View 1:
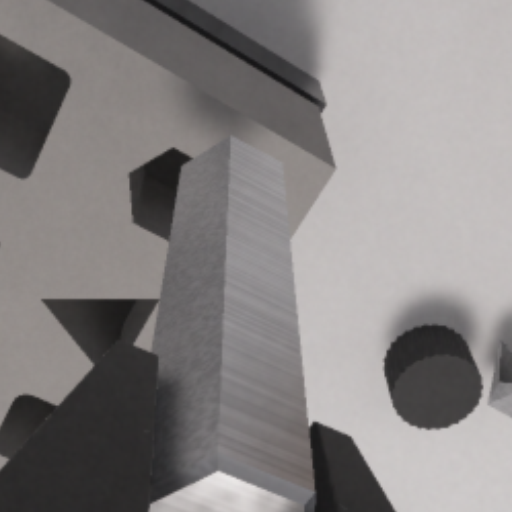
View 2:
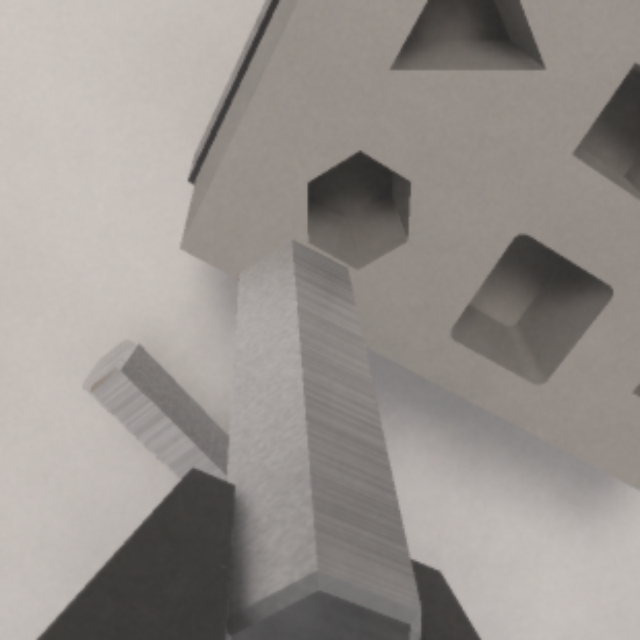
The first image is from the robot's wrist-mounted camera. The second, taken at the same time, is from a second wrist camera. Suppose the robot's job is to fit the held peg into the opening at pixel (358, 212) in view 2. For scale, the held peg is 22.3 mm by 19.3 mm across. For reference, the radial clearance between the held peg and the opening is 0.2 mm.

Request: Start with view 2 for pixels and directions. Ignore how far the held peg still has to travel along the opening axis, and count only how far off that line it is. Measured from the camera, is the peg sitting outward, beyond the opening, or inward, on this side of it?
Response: Outward
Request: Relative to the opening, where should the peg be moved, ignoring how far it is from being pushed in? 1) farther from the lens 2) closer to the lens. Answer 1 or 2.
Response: 2
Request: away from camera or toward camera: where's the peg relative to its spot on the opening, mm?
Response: away from camera, 7.4 mm
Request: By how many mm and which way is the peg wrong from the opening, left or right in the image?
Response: 13.9 mm left
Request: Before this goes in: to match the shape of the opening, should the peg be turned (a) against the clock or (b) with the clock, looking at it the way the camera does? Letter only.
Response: b
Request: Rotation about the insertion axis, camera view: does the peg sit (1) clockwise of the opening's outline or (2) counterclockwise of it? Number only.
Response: 2
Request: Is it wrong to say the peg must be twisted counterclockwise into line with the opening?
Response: Yes
